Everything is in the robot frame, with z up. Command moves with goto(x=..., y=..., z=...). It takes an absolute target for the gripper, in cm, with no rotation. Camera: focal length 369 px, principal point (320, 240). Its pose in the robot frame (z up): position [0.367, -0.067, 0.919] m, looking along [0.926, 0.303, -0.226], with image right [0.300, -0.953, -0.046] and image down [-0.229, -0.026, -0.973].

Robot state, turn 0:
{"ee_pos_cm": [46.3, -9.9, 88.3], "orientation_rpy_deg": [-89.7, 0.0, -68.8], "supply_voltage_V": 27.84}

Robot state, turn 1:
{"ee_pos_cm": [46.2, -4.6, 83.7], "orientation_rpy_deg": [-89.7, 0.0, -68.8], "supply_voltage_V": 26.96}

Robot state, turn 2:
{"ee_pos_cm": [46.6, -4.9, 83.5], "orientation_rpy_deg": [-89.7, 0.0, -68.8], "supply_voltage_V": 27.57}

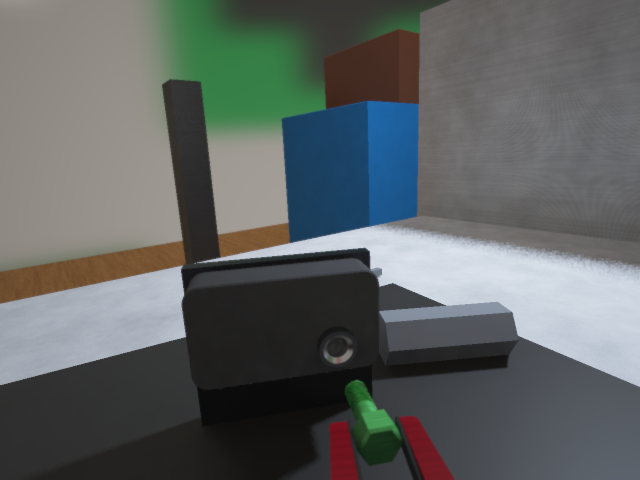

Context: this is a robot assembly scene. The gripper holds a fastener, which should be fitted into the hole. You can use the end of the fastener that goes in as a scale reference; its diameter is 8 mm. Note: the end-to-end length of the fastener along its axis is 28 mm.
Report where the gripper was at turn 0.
[46.3, -9.9, 88.3]
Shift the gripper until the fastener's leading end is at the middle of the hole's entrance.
goto(x=49.1, y=-3.6, z=83.5)
